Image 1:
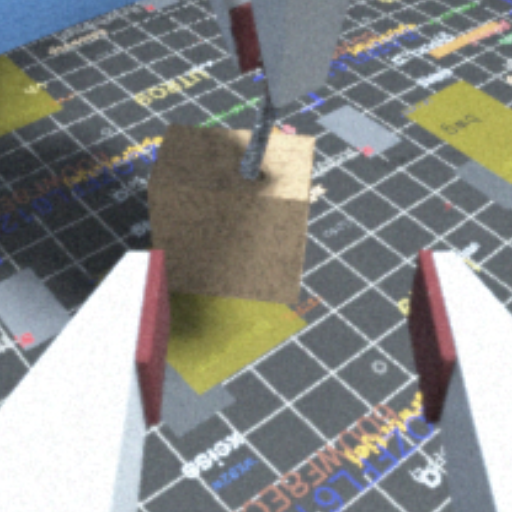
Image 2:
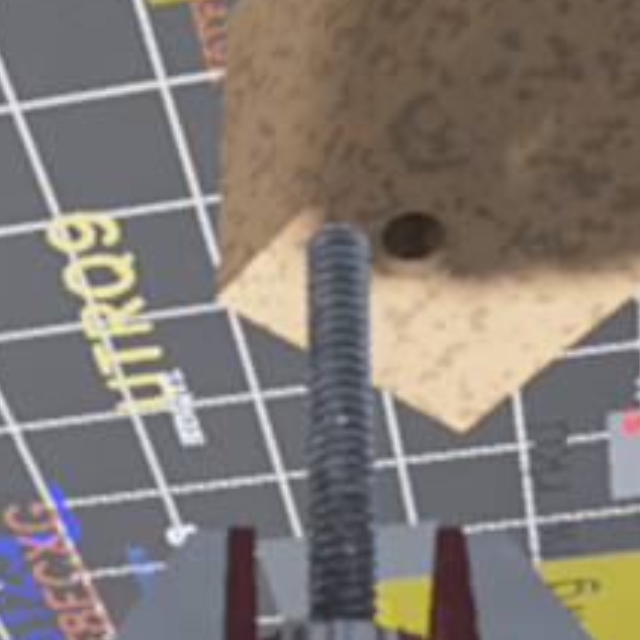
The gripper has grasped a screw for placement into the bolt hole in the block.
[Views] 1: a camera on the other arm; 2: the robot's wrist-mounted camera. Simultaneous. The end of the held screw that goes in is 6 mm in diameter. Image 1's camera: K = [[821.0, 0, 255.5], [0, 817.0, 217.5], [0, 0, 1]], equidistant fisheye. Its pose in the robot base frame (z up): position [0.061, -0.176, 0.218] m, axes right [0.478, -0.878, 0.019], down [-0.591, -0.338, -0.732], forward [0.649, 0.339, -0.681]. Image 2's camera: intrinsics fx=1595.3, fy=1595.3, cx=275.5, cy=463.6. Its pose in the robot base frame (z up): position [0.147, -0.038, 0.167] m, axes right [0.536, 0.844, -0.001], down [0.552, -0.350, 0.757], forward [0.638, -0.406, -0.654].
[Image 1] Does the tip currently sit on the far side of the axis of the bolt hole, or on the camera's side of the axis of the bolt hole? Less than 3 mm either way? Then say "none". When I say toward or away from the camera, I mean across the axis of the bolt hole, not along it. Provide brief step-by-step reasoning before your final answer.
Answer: Image 1: tip at (248, 174), bolt hole at (256, 171)
Image 2: tip at (337, 240), bolt hole at (413, 246)
Let g be the gap along the axis, d the offset away from image 1's camera, and s the offset to the right in image 1
s ≈ -2.5 mm
In image 1 it looks -0.9 mm out along the axis: 0.77 g + 0.64 d = -0.9
In image 2 it looks -6.8 mm across the axis (right is positive): 0.8 d - 0.6 s = -6.8
Solving: g = 7.5 mm, d = -10.4 mm
So: Camera's side
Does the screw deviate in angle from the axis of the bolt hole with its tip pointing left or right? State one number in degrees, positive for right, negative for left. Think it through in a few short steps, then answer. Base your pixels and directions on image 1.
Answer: Tip at (248, 174)
20 mm back along its center line: (265, 119)
If it were straight, that would be at (249, 121)
The difference has a component of 16.2 px right
At about 3.43 px/mm, that's 16.2 / 3.43 = 4.7 mm
Its back end leans asin(4.7 / 20) = 14° that way, so its tip points left
So: -14
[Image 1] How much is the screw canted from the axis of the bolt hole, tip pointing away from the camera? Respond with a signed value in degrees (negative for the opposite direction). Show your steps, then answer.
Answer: If it were straight, the screw would be seen about 50° from end-on
It's seen about 59° from end-on
Its back end leans 59 - 50 = 9° away from the camera, so its tip points towards the camera
So: -9
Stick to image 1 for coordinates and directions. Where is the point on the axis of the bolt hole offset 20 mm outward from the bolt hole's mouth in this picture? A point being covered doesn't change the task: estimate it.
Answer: (257, 121)
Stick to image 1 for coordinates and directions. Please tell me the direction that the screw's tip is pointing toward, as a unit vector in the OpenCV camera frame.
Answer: [-0.26, 0.79, 0.56]
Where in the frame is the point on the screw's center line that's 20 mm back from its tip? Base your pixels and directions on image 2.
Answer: (340, 440)
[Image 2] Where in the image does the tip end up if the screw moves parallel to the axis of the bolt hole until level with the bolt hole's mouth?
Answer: (335, 187)
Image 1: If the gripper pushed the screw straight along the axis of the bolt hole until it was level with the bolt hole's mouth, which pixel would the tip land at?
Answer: (248, 192)
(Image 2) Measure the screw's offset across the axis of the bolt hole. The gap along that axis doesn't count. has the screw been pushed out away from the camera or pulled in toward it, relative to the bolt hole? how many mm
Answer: pulled in toward the camera, 8.0 mm
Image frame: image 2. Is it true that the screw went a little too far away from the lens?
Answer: No
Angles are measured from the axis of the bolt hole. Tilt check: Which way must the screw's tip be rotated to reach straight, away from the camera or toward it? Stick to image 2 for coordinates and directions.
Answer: The tip must be rotated 16° away from the camera.
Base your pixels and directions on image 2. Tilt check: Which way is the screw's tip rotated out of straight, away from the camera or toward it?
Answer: The tip is rotated 16° toward the camera.
